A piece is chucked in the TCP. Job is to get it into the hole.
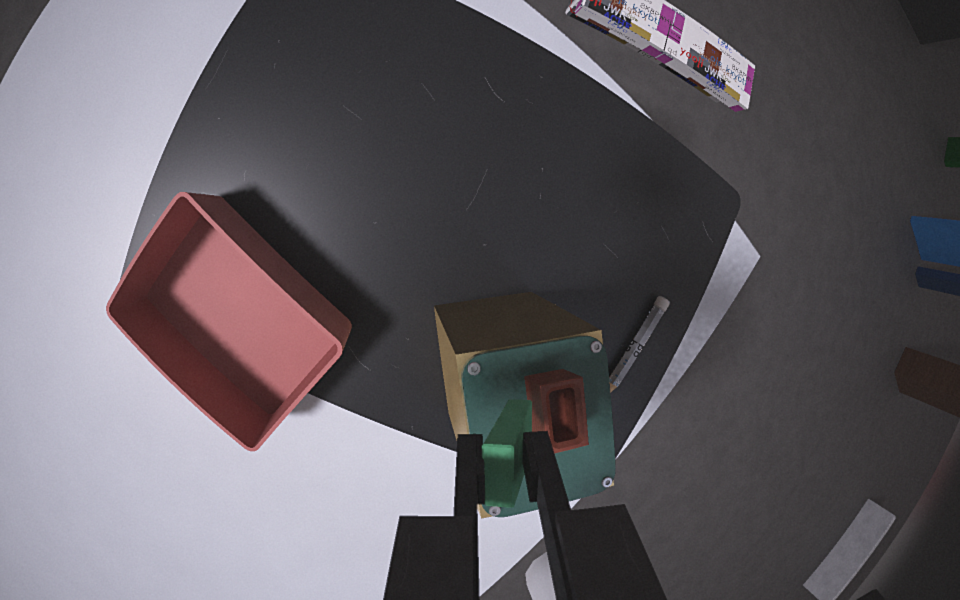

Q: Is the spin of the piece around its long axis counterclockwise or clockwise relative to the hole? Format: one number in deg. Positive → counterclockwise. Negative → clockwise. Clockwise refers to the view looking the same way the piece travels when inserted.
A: -6
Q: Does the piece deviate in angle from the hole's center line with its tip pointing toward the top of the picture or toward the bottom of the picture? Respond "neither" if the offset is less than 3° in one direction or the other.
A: up
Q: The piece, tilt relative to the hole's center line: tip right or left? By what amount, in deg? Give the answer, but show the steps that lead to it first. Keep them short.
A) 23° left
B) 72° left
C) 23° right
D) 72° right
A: Tip at (520, 425)
30 mm back along its center line: (503, 464)
If it were straight, that would be at (548, 454)
The difference has a component of 41.6 px left
At about 3.51 px/mm, that's 41.6 / 3.51 = 11.9 mm
Its back end leans asin(11.9 / 30) = 23° that way, so its tip points right
=> C
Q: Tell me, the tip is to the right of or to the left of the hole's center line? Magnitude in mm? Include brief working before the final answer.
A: Tip at (520, 425), hole at (565, 416)
Gap along the axis ≈ 12.4 mm
Pushed straight in, it lands at (511, 416)
Its miss has a component of 54.5 px left
Scale that way ≈ 2.55 px/mm
Offset = 54.5 / 2.55 = 21.4 mm
=> left, 21.4 mm
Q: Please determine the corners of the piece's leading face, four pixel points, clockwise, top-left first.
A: (509, 400), (530, 400), (530, 449), (510, 448)
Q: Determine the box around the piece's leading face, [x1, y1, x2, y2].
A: [509, 400, 530, 449]
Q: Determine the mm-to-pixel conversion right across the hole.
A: 2.4
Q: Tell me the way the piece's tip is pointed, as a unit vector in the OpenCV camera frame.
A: [0.24, -0.09, 0.97]
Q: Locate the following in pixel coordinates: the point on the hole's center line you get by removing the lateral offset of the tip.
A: (578, 425)
